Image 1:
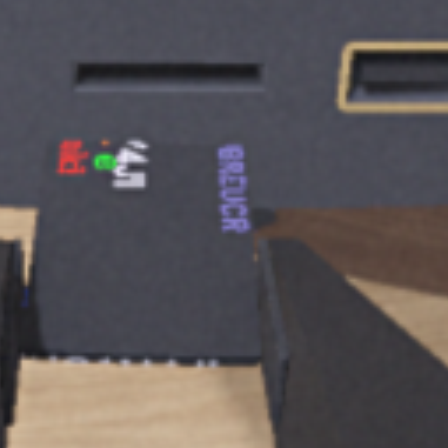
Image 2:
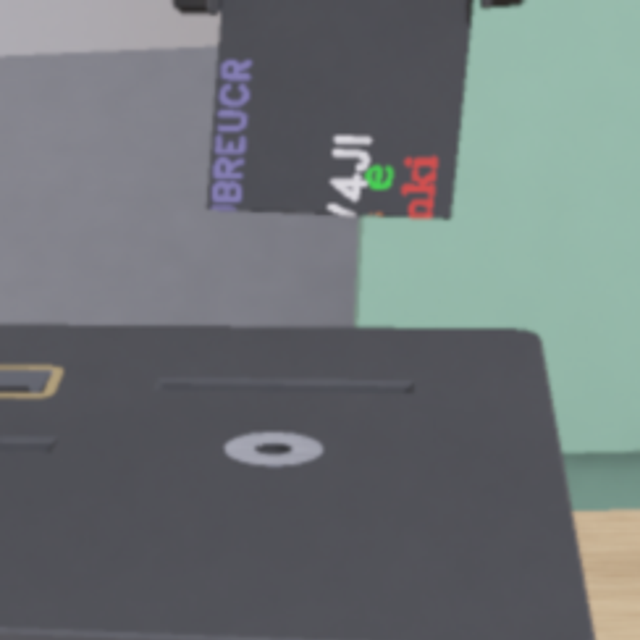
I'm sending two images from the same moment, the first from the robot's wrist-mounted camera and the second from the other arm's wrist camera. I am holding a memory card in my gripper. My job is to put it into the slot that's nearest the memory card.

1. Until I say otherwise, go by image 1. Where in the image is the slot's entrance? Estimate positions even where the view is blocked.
(170, 77)
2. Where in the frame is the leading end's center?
(146, 148)
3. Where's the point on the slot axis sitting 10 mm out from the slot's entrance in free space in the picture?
(174, 114)
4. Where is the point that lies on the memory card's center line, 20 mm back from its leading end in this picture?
(142, 271)
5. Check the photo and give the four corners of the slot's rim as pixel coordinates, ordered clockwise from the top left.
(76, 65), (264, 66), (262, 88), (76, 88)
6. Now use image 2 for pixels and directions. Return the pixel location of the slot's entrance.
(283, 385)
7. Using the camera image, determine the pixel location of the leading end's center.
(327, 214)
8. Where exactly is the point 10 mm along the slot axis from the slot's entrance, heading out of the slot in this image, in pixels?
(286, 291)
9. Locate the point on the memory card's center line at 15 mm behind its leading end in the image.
(341, 59)
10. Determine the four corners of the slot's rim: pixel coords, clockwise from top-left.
(161, 378), (409, 381), (409, 392), (158, 388)
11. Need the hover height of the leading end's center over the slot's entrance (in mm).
18
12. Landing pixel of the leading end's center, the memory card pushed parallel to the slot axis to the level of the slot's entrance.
(320, 384)
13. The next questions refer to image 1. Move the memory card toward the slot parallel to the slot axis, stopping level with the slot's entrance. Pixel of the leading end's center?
(142, 79)
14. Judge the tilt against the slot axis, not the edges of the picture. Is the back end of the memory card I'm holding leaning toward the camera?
No.
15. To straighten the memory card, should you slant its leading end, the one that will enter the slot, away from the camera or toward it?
away
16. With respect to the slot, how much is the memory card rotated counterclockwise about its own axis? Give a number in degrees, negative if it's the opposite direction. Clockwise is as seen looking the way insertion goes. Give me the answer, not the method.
0
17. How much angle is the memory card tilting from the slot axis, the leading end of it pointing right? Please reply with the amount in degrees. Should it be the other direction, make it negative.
3
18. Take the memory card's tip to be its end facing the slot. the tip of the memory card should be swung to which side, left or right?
left
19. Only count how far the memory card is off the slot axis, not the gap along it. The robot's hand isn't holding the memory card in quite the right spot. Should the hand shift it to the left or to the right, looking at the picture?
It should shift it to the right.
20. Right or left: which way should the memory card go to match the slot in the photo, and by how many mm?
Right, 4 mm
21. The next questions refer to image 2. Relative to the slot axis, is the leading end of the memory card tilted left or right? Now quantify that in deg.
3° left
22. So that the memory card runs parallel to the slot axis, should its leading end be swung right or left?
Right
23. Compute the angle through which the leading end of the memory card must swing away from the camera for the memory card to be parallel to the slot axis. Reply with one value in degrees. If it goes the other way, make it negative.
9
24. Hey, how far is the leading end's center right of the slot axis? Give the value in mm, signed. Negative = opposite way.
4
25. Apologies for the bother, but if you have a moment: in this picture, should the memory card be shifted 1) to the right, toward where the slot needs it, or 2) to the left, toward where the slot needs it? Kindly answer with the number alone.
2
